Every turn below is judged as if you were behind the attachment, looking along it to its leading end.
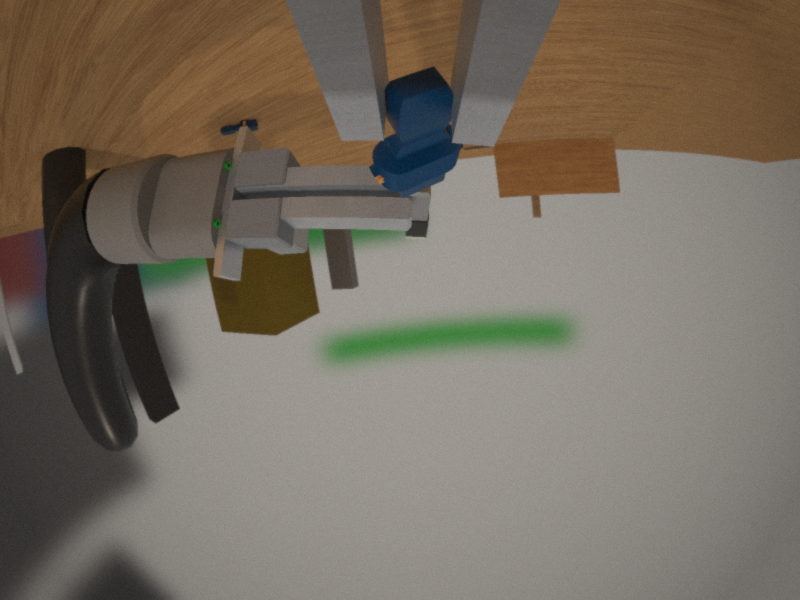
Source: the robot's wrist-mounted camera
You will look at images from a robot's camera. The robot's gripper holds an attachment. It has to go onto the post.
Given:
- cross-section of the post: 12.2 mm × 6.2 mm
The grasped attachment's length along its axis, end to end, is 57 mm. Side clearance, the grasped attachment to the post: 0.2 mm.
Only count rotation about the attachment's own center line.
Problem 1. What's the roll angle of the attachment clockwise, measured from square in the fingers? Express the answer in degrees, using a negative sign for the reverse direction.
-29
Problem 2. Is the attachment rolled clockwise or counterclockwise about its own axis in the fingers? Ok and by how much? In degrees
counterclockwise, 29 degrees
